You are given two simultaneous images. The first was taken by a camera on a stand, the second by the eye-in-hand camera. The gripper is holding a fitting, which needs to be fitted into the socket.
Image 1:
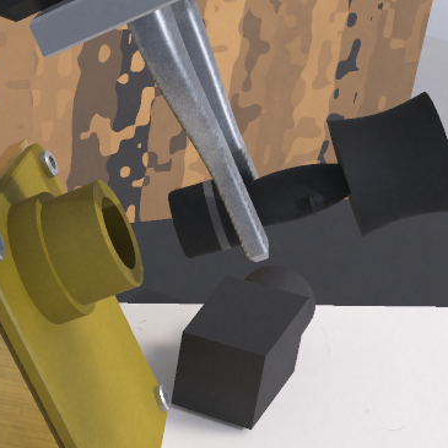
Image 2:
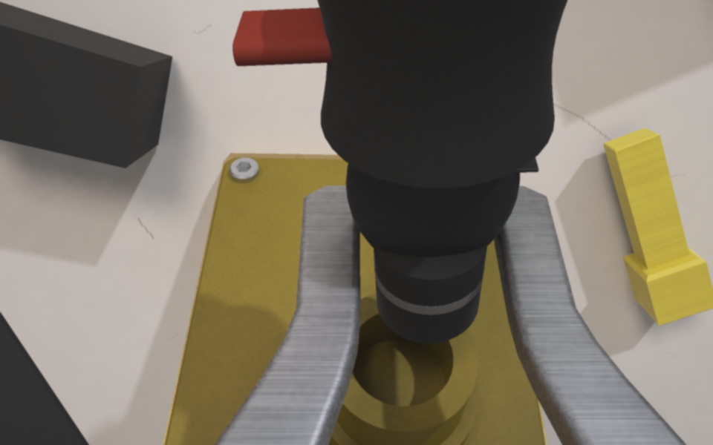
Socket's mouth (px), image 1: (118, 232)
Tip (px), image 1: (178, 225)
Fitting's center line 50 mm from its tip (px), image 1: (442, 151)
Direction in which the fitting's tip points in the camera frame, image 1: [-0.91, 0.27, 0.30]
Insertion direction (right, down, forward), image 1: [-0.86, 0.35, 0.38]
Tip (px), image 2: (427, 302)
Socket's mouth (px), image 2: (401, 355)
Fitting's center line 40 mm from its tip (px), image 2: (437, 41)
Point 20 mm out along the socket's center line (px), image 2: (410, 286)
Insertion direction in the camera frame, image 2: [0.00, 0.61, 0.79]
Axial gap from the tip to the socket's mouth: 12.4 mm
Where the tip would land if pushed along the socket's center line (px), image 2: (419, 343)
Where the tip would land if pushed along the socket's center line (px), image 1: (121, 246)
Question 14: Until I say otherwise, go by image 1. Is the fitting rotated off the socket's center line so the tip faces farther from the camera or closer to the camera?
Closer
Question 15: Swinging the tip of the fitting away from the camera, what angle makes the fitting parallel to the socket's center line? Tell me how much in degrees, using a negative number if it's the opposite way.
+5
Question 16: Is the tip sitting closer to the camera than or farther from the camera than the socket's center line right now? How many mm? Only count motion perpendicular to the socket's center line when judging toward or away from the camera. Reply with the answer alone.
Closer, 2.2 mm
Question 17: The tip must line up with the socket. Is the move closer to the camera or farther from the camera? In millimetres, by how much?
Farther, 2.2 mm
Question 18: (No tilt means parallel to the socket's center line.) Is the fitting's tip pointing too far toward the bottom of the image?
No
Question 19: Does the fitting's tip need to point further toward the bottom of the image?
Yes
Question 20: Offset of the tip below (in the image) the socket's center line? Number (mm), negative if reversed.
+2.9
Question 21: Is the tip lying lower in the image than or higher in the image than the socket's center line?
Lower
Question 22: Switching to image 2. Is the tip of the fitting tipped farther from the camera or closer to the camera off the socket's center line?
Closer
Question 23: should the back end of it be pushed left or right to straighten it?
right
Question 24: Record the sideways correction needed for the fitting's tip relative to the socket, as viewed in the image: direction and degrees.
Left, 5°
